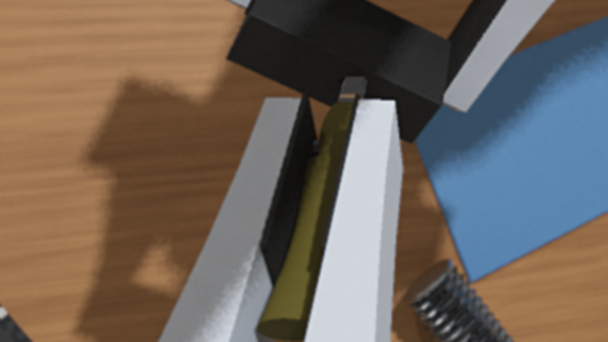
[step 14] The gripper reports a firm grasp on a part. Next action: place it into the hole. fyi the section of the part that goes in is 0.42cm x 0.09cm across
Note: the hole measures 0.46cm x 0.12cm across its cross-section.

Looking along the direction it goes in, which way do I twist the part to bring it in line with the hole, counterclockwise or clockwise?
Twist it 31° clockwise.

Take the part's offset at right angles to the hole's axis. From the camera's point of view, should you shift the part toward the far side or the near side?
The far side

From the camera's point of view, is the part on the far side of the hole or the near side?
The near side

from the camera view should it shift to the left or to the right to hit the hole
to the left
